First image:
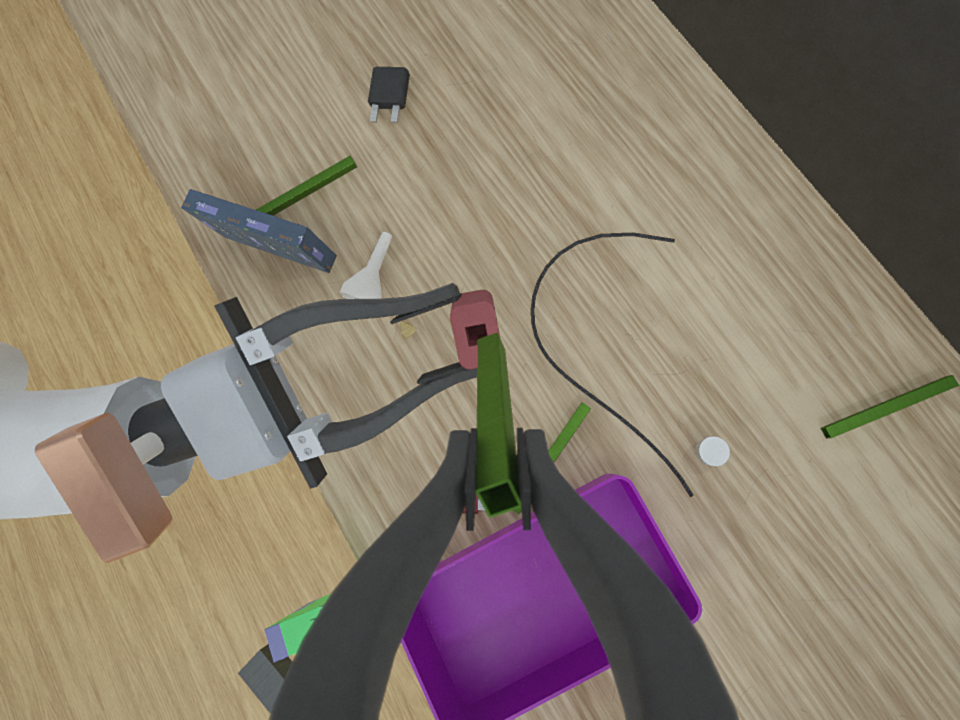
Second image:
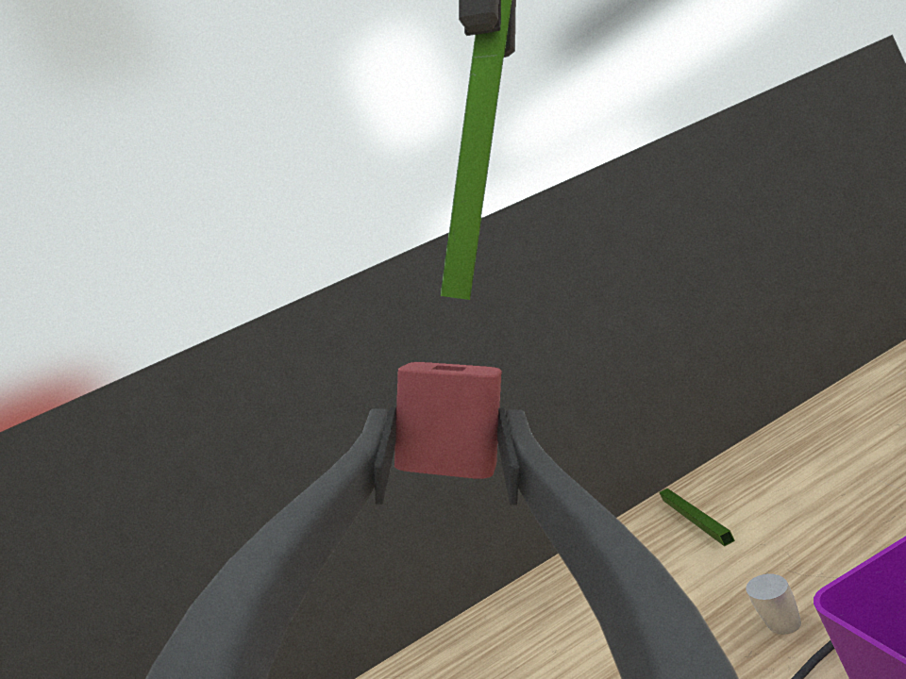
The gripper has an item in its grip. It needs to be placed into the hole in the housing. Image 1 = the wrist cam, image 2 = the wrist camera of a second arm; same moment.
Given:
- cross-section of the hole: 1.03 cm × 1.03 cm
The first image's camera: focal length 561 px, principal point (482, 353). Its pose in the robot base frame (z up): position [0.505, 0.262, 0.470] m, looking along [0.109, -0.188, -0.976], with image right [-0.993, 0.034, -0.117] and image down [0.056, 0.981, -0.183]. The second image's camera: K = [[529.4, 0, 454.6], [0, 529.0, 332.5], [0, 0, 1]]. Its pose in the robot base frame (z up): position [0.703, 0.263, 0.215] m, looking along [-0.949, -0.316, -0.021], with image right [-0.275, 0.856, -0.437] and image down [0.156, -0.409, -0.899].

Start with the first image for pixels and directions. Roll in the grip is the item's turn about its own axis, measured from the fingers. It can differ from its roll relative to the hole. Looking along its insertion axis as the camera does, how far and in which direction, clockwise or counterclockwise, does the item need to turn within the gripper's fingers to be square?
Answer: It needs to turn 22° clockwise in the fingers.
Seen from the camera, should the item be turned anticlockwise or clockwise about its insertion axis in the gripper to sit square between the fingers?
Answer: Clockwise
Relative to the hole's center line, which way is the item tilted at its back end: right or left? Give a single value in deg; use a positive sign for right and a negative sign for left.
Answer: -1
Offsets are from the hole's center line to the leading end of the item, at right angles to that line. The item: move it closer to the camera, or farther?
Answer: Farther
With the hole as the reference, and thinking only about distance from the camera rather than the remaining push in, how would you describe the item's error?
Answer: Closer to the camera than the target
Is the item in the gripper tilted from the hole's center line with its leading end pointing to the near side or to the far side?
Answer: near side
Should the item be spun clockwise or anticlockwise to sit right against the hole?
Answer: clockwise
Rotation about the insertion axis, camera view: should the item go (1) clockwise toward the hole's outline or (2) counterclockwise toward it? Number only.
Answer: 1
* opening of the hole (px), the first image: (477, 335)
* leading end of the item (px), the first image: (491, 345)
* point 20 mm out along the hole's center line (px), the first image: (477, 346)
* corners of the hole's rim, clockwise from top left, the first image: (464, 327), (485, 323), (489, 343), (468, 346)
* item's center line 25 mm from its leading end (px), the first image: (492, 368)
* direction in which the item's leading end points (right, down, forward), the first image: [0.00, -0.39, 0.92]
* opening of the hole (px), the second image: (449, 368)
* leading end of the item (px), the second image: (455, 297)
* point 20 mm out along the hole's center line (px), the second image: (452, 308)
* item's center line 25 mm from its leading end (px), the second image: (464, 224)
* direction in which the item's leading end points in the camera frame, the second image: [-0.13, 0.98, 0.11]
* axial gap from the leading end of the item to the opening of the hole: 23.8 mm
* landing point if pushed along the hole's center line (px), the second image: (451, 365)
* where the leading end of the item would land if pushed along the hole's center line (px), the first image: (490, 331)
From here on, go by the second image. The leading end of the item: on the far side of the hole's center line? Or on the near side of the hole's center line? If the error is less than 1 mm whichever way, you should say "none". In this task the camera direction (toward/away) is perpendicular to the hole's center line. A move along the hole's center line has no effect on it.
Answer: far side
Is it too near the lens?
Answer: No
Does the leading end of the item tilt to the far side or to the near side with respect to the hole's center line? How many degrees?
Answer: 3° to the far side
